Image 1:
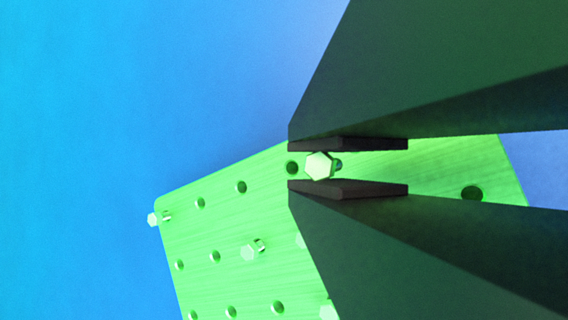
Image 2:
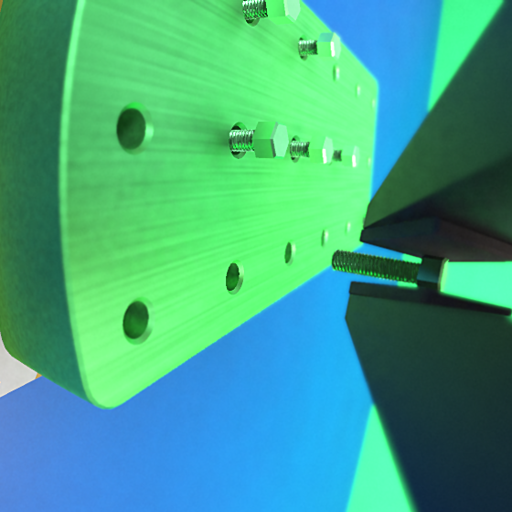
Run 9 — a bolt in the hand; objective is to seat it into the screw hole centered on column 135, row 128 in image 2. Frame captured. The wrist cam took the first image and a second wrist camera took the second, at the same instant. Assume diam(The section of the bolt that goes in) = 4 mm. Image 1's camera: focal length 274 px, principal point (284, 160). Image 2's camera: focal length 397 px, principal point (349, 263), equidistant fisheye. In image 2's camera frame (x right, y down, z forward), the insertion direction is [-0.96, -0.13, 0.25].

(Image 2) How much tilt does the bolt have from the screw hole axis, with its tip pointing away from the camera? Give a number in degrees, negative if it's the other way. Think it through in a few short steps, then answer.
If it were straight, the bolt would be seen about 74° from end-on
It's seen about 67° from end-on
Its rear end leans 74 - 67 = 7° closer to the camera, so its tip points farther from the camera
Final answer: +7

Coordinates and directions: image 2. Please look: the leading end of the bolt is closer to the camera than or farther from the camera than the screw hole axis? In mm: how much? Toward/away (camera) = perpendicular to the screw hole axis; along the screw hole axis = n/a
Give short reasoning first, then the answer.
Tip at (335, 259), screw hole at (135, 128)
Gap along the axis ≈ 18.8 mm
Pushed straight in, it lands at (241, 247)
Its miss has a component of 113.8 px farther from the camera
Scale that way ≈ 3.78 px/mm
Offset = 113.8 / 3.78 = 30.1 mm
Final answer: 30.1 mm farther

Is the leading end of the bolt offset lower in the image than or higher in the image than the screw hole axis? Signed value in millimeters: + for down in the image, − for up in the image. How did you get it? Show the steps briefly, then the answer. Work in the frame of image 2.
Tip at (335, 259), screw hole at (135, 128)
Gap along the axis ≈ 18.8 mm
Pushed straight in, it lands at (241, 247)
Its miss has a component of 108.8 px down in the image
Scale that way ≈ 6.43 px/mm
Offset = 108.8 / 6.43 = 16.9 mm
Final answer: +16.9
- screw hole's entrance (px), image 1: (472, 195)
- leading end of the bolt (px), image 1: (336, 164)
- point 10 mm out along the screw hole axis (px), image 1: (476, 201)
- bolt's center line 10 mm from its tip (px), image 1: (327, 165)
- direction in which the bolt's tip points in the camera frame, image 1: [0.38, 0.00, 0.92]
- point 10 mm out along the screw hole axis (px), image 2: (196, 123)
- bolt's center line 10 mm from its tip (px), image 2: (390, 268)
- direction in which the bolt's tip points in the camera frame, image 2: [-0.92, -0.16, 0.36]
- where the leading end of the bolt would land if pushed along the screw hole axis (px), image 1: (353, 161)
